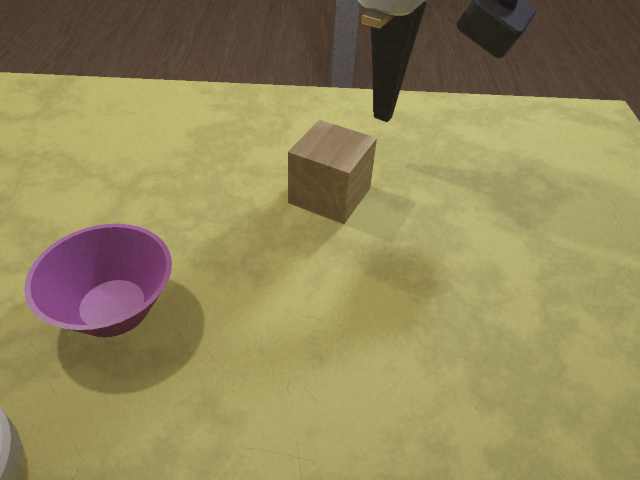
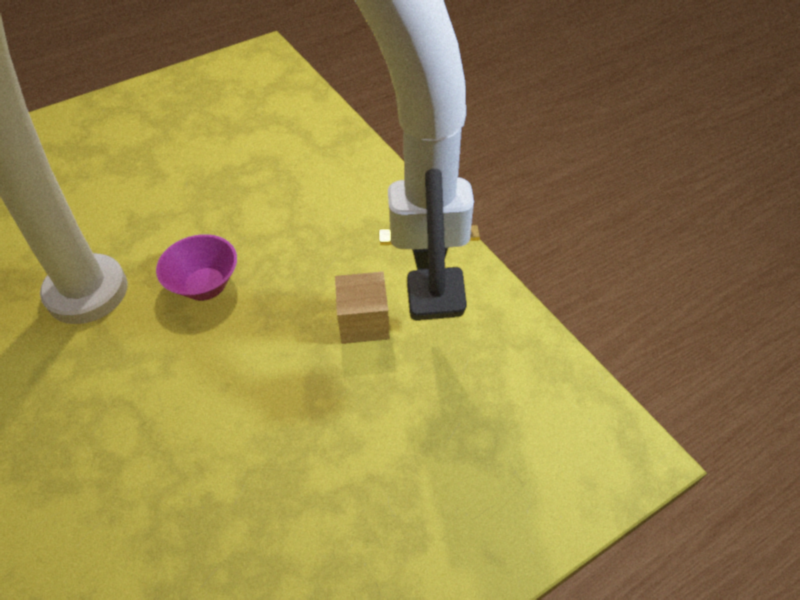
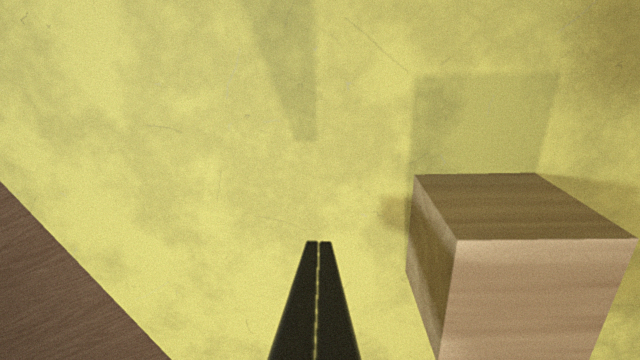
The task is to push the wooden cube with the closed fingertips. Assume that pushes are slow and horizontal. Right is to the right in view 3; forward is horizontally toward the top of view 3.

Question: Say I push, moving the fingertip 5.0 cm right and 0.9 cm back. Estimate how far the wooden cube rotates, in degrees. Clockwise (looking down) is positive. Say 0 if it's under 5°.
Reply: 0

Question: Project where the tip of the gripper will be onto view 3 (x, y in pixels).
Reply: (464, 279)

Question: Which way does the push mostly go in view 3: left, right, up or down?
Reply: right

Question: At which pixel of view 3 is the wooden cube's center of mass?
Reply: (491, 259)

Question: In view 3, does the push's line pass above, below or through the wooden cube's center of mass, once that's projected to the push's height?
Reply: Through it
